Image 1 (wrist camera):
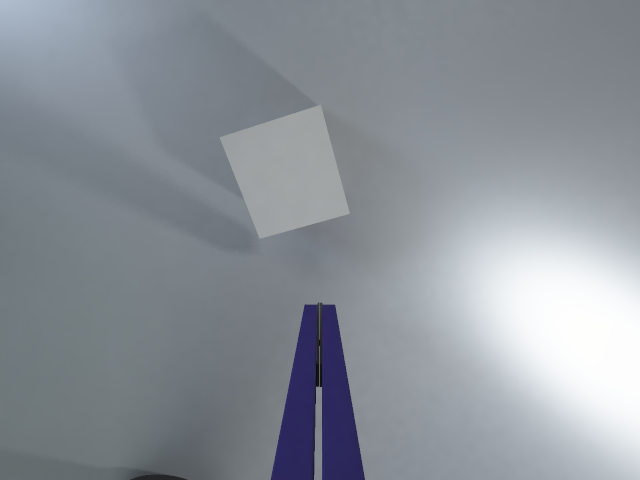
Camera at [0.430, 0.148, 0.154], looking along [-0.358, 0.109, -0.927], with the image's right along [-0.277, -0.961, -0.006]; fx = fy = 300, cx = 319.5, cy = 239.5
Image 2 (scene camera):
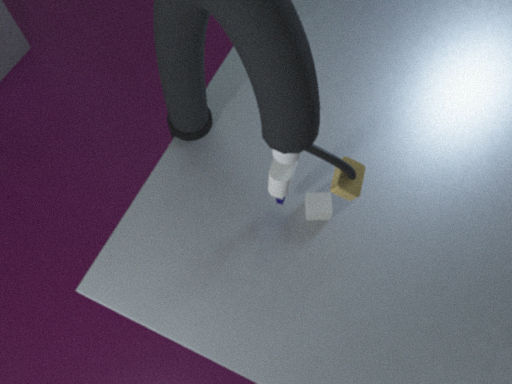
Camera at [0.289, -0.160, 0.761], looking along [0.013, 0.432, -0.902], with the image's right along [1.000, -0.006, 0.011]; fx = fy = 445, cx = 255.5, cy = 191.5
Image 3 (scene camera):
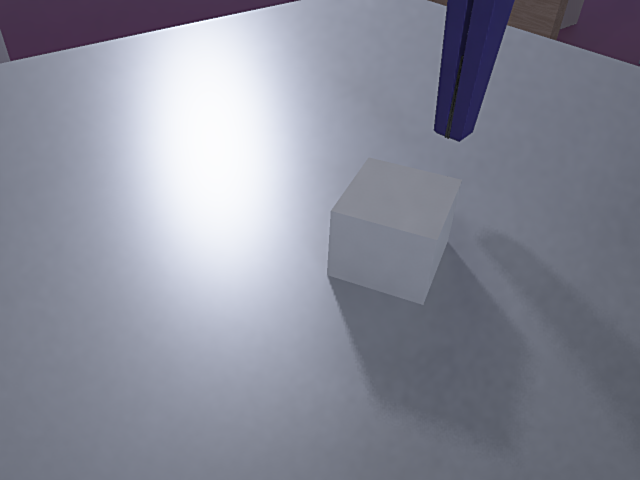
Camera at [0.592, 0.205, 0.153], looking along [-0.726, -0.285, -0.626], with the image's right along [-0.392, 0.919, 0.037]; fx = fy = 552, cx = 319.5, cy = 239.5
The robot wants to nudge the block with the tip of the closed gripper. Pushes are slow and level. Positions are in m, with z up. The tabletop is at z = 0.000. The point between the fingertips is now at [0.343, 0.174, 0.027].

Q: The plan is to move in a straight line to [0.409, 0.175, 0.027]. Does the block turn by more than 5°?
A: Yes.
